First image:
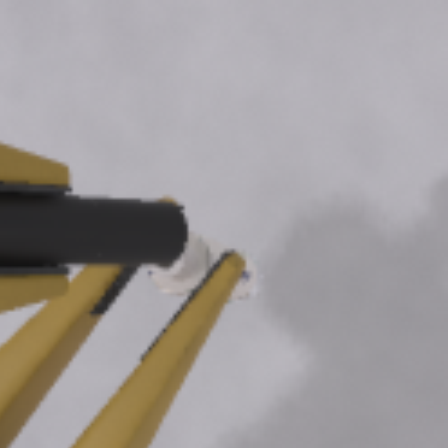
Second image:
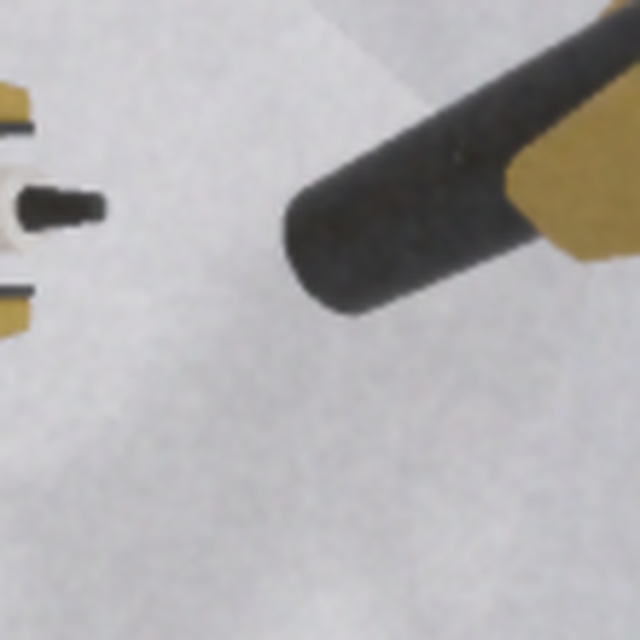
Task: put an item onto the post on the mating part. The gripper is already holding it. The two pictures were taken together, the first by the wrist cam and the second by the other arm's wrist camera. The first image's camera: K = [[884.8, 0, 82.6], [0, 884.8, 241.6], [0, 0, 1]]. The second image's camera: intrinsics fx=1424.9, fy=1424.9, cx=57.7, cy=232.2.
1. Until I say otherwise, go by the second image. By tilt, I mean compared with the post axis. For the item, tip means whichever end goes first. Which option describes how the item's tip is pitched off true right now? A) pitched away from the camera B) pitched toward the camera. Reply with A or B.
A
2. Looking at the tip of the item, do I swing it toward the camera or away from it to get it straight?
Toward
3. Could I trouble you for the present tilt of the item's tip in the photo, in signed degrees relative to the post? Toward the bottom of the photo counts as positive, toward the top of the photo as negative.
+19°
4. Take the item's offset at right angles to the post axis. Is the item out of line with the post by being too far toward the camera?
No
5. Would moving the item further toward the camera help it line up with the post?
Yes
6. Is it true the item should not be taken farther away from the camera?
Yes
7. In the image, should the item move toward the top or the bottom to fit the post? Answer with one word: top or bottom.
top
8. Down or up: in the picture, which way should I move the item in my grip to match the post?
up
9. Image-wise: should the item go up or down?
Up
